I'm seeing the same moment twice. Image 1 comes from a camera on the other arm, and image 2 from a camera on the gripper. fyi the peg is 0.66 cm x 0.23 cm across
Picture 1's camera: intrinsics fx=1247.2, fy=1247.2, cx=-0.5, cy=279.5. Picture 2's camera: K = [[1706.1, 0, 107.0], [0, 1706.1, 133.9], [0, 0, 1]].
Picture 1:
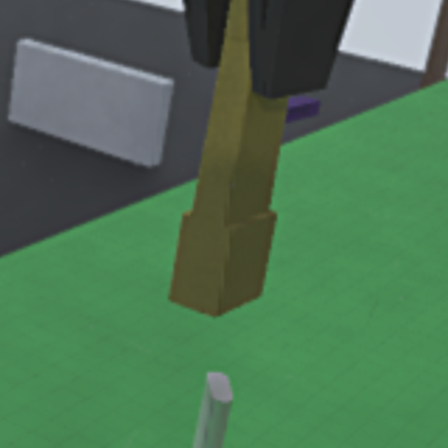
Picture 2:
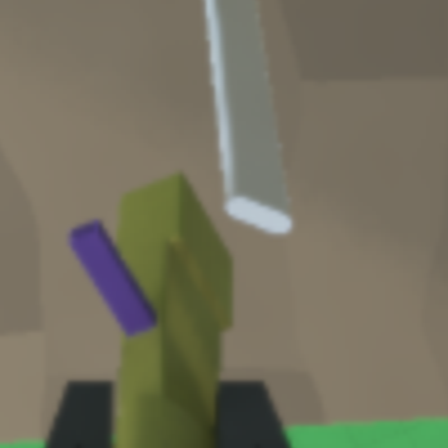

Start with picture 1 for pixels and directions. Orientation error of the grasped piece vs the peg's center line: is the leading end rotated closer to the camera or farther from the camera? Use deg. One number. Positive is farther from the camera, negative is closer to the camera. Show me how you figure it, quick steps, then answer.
If it were straight, the grasped piece would be seen about 67° from end-on
It's seen about 70° from end-on
Its rear end leans 70 - 67 = 3° farther from the camera, so its leading end points closer to the camera
So: -3
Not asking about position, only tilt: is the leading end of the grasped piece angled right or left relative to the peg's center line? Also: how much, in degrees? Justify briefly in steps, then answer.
Leading end at [215, 299]
20 mm back along its center line: [247, 123]
If it were straight, that would be at [249, 126]
The difference has a component of 3.1 px left
At about 9.71 px/mm, that's 3.1 / 9.71 = 0.3 mm
Its rear end leans asin(0.3 / 20) = 1° that way, so its leading end points right
So: right, 1°
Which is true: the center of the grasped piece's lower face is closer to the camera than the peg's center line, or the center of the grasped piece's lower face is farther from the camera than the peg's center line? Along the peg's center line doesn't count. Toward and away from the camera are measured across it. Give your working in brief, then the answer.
Picture 1: leading end at [215, 299], peg at [220, 386]
Picture 2: leading end at [176, 226], peg at [259, 215]
Let g be the gap along the axis, d the offset away from picture 1's camera, and s the offset to the right in picture 1
s ≈ -2.3 mm
In picture 1 it looks 9.2 mm out along the axis: 0.89 g + 0.45 d = 9.2
In picture 2 it looks 0.1 mm out along the axis: 0.58 g - 0.59 d - 0.56 s = 0.1
Solving: g = 6.2 mm, d = 8.1 mm
So: farther
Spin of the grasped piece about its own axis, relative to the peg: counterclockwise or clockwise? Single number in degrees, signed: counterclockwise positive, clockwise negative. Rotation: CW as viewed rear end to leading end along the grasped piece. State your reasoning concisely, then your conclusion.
Across its leading end, its midline runs from [190, 291] to [240, 308]
Matched to the peg, that would run from [187, 296] to [243, 303]
So it's rolled about 36° clockwise
So: -36
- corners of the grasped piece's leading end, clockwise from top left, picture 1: [166, 301], [214, 281], [262, 298], [216, 319]
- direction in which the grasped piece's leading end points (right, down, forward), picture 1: [-0.11, 0.93, 0.34]
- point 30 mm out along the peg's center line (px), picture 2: [287, 436]
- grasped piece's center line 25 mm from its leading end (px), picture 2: [169, 410]
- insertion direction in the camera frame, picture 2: [0.00, -0.54, 0.84]
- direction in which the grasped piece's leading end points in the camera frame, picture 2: [0.06, -0.52, 0.85]
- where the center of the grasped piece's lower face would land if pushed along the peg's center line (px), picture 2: [174, 187]
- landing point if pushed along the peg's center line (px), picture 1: [205, 349]
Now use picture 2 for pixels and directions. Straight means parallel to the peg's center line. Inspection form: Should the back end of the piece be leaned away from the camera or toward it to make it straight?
The back end should be leaned 2° away from the camera.
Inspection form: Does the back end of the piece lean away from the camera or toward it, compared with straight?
The back end leans 2° toward the camera.
